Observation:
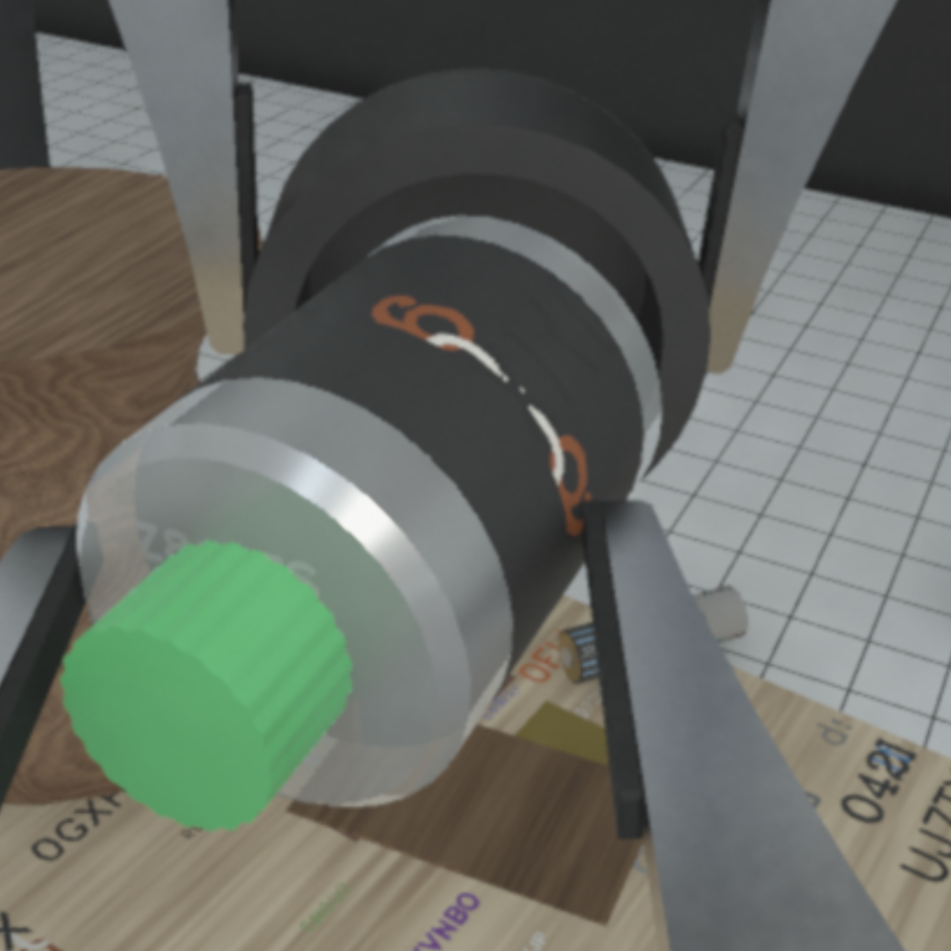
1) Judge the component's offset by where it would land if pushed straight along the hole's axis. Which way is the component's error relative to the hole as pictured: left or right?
Right

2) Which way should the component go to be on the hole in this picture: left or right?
left

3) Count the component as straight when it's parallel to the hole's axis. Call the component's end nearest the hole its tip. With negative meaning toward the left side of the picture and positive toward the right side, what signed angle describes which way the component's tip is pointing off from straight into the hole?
+26°

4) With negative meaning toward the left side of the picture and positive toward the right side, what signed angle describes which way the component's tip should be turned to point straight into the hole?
-26°

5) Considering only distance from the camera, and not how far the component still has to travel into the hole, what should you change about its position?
Move it farther from the camera
